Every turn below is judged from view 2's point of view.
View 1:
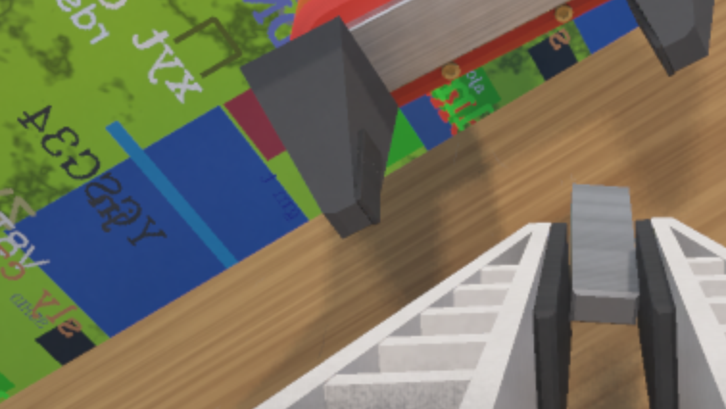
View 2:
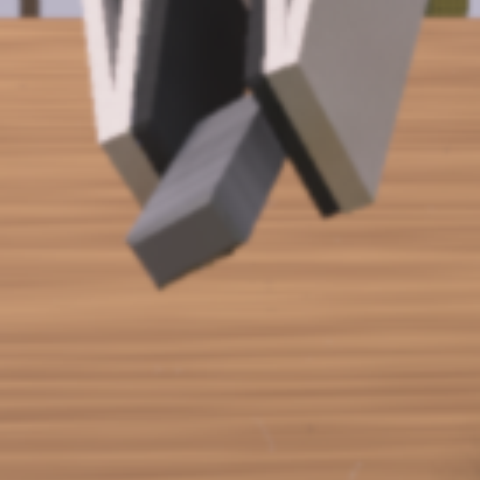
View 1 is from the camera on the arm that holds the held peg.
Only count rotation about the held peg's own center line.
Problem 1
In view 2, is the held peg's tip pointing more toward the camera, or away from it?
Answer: Toward
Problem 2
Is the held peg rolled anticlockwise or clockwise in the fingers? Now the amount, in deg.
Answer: 7° anticlockwise
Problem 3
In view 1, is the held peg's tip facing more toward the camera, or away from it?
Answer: Away
